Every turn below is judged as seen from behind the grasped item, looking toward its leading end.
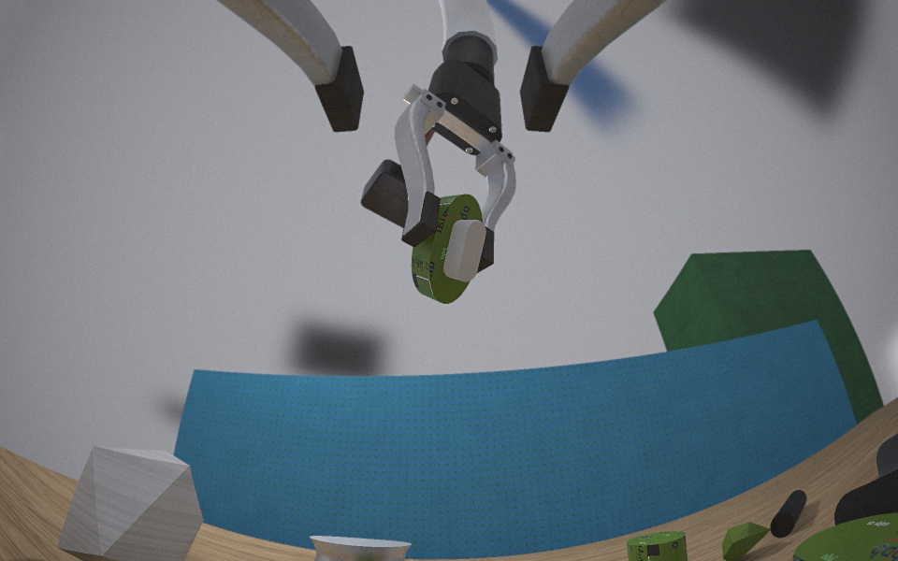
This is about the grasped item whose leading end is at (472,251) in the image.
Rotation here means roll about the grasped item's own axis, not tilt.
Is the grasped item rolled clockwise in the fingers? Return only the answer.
yes
